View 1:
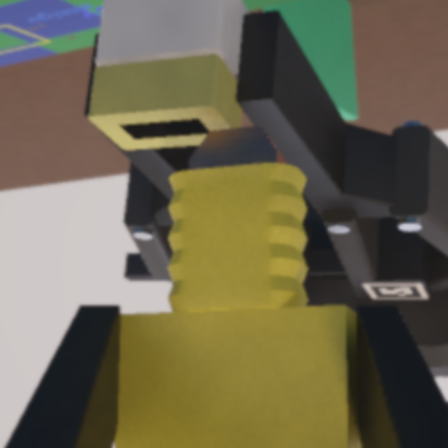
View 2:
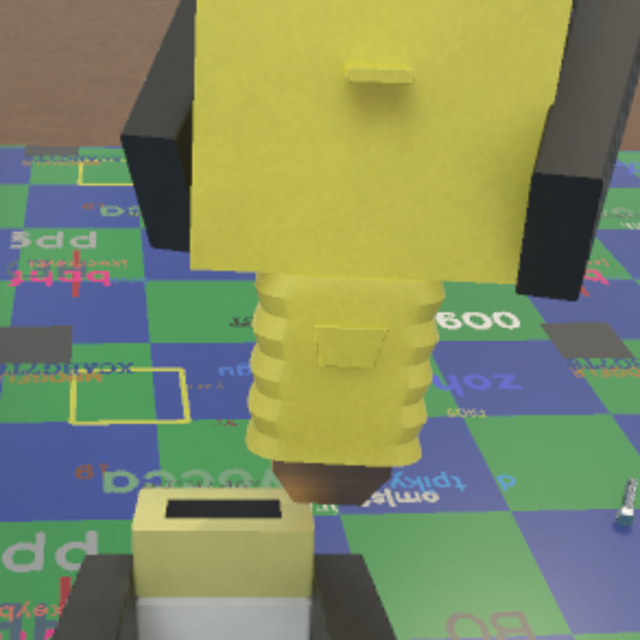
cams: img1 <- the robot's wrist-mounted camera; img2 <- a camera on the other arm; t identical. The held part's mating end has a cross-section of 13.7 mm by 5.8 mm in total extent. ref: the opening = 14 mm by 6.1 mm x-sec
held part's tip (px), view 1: (238, 131)
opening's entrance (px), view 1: (165, 129)
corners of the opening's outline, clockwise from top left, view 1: (117, 124), (198, 118), (212, 134), (134, 139)
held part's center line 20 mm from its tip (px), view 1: (237, 258)
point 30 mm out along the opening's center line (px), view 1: (146, 312)
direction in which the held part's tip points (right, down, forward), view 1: [0.01, -0.98, 0.18]
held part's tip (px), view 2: (326, 497)
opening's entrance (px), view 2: (223, 508)
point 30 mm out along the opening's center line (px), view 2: (222, 257)
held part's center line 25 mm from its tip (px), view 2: (347, 295)
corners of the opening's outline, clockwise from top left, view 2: (167, 498), (279, 499), (282, 518), (164, 518)
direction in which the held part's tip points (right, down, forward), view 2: [-0.03, 0.87, 0.49]
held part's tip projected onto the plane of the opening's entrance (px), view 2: (326, 508)
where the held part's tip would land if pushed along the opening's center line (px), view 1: (238, 123)
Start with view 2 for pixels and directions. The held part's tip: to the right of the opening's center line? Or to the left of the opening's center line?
right
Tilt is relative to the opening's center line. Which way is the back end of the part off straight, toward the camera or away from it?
Toward the camera, by 5°.
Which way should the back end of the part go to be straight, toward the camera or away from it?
Away from the camera, by 5°.
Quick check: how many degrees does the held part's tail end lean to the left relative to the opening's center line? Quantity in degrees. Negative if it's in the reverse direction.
-3
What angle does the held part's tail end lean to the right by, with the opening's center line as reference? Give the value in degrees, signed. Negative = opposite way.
3
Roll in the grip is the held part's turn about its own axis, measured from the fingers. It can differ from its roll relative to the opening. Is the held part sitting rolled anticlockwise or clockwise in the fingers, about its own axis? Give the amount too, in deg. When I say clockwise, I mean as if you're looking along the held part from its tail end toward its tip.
anticlockwise, 17°
